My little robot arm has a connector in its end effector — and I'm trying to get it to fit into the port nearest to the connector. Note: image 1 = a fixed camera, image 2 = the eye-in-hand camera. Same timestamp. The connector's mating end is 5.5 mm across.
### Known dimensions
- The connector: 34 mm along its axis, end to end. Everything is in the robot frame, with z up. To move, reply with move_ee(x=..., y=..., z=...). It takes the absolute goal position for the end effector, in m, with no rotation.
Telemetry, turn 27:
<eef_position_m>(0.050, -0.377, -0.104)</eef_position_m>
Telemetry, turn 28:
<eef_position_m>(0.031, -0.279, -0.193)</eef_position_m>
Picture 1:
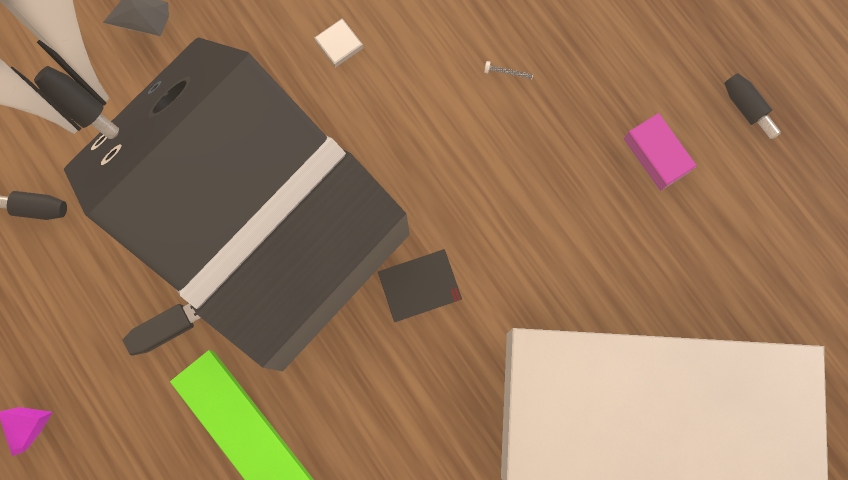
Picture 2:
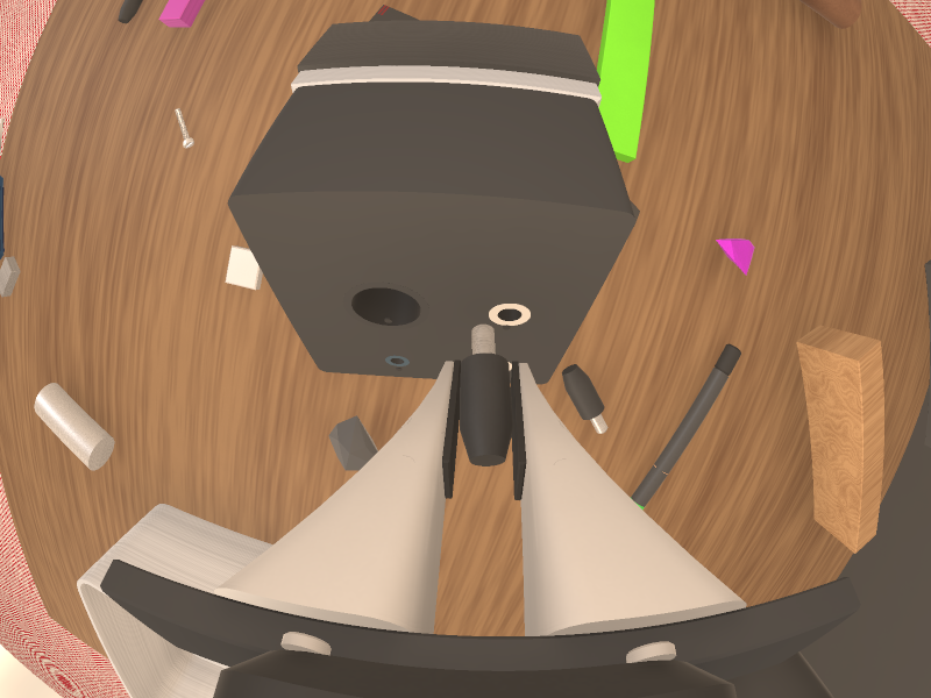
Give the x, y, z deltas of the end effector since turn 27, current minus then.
(-0.019, 0.098, -0.089)

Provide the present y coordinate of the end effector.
-0.279
